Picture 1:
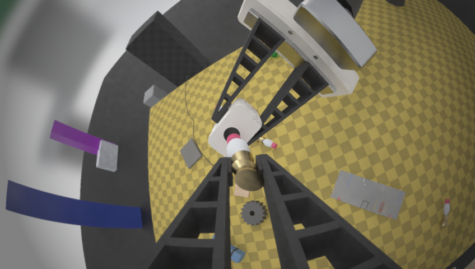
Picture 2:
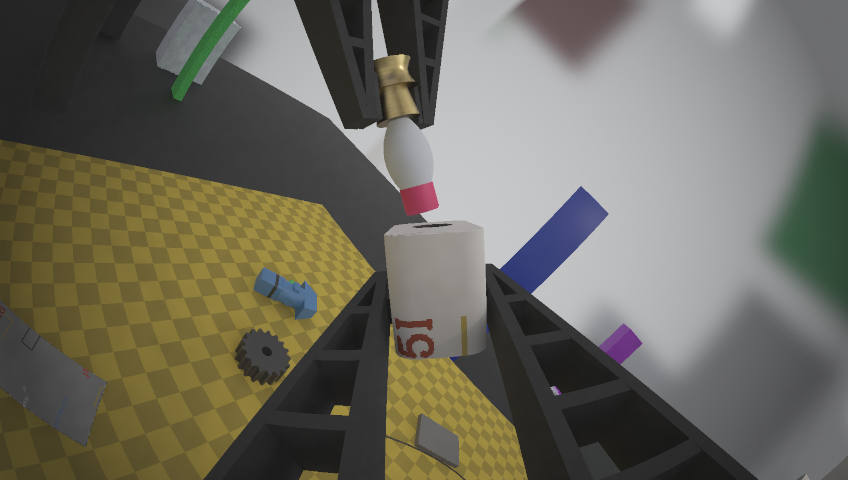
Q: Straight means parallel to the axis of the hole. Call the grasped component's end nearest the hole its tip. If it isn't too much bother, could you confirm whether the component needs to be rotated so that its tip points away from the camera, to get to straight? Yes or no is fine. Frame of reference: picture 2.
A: No
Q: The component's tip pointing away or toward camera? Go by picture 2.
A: away
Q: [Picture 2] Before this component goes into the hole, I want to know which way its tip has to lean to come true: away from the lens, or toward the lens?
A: Toward the lens
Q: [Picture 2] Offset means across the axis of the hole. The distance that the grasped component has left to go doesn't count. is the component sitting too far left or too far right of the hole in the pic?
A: too far left
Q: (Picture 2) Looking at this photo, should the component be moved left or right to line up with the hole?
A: It should be moved right.
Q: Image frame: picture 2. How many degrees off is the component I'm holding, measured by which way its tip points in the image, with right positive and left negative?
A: 11°
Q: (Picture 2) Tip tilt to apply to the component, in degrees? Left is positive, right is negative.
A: +11°
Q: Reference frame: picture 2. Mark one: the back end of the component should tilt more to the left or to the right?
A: right
